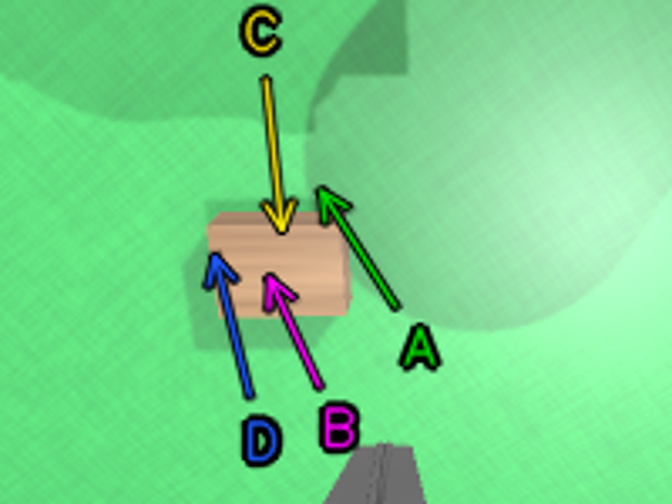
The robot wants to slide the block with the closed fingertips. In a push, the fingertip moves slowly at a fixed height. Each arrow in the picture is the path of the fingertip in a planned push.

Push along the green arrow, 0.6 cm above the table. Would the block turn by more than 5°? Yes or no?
Yes
